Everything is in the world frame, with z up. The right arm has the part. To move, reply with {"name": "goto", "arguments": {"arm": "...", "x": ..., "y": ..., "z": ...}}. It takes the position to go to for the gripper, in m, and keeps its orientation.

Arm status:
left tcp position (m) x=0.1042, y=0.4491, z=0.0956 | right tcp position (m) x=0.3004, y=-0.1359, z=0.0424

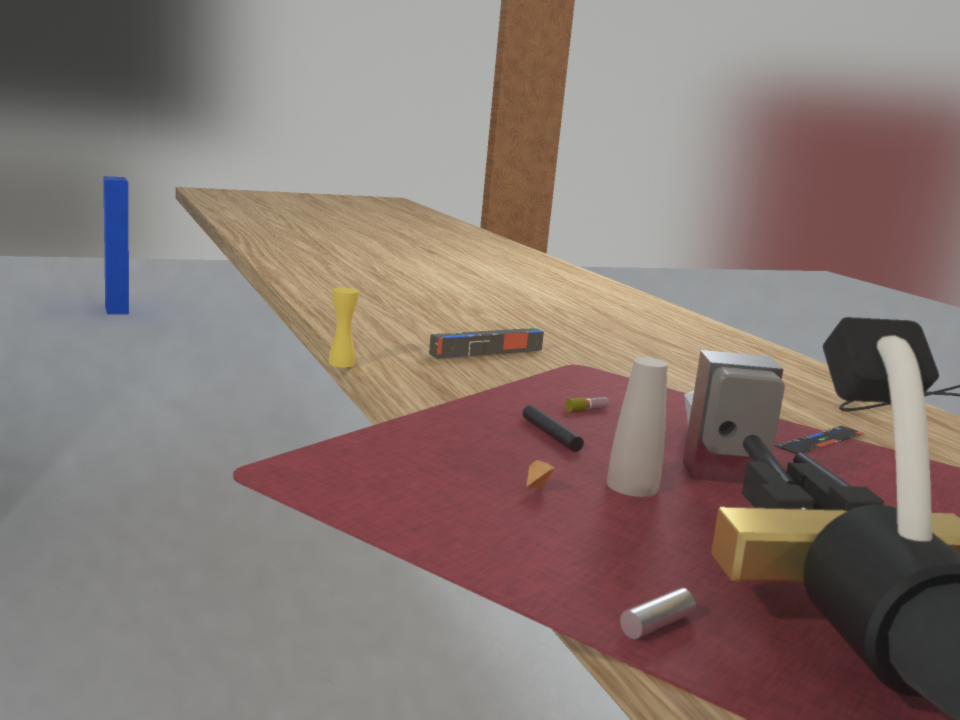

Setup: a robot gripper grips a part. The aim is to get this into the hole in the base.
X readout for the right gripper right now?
0.3004 m
